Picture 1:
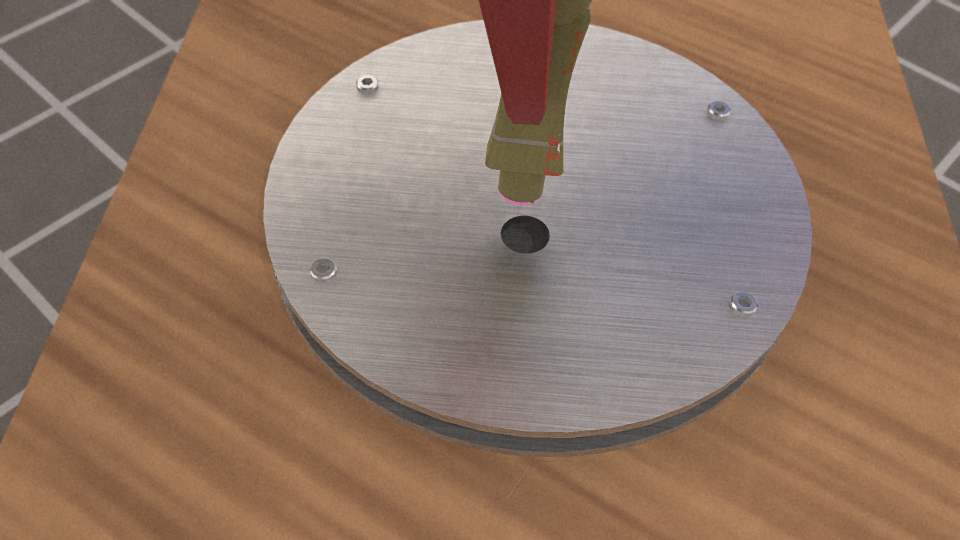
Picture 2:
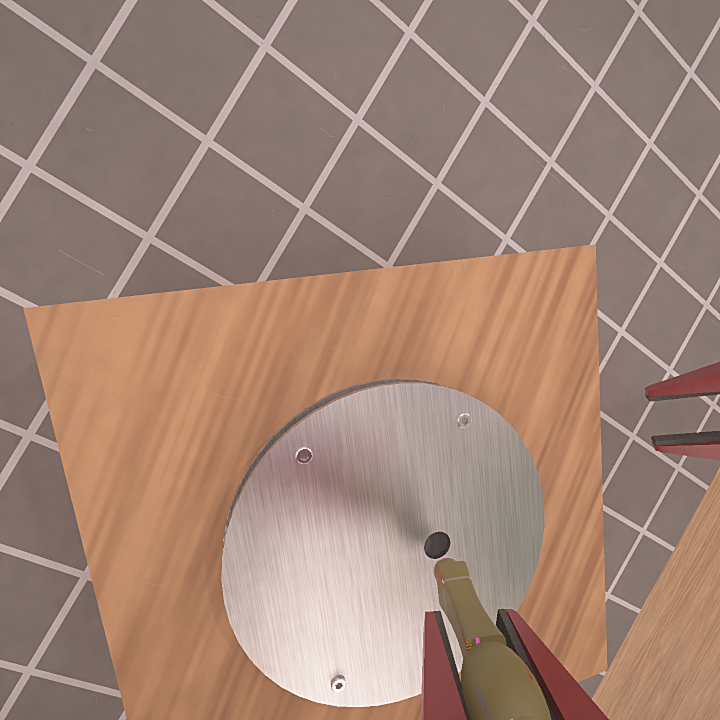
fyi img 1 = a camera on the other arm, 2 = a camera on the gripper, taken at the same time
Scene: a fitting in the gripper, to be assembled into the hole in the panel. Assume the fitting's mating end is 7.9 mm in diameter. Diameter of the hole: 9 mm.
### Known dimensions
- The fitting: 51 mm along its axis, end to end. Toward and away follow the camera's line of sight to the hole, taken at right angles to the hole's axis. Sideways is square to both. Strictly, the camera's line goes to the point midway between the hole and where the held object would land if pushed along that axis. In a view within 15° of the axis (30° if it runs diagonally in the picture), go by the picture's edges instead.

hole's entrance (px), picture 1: (525, 234)
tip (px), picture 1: (520, 191)
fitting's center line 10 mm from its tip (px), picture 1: (526, 143)
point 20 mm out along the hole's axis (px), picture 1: (533, 157)
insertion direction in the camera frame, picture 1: [-0.03, 0.60, 0.80]
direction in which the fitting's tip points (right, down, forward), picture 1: [-0.08, 0.75, 0.66]
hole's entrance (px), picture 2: (437, 545)
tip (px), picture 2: (446, 569)
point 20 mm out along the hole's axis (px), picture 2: (470, 585)
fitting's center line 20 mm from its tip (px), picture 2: (467, 618)
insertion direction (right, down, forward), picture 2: [-0.28, -0.13, 0.95]
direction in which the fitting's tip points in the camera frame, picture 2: [-0.07, -0.12, 0.99]
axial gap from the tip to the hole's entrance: 9 mm
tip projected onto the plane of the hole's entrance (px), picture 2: (432, 551)
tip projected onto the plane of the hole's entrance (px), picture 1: (516, 226)
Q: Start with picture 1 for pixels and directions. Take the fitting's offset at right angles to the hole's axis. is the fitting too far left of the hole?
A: yes
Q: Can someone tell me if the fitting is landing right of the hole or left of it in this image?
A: It's landing left of it.
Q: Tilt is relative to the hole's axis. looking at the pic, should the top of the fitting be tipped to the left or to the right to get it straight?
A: left
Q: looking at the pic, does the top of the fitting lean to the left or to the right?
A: right
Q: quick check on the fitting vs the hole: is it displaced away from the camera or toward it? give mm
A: away from the camera, 2 mm
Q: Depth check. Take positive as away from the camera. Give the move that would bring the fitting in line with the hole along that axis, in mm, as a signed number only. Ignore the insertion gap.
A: -2
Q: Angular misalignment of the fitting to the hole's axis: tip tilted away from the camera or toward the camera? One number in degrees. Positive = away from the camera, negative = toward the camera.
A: -12.0
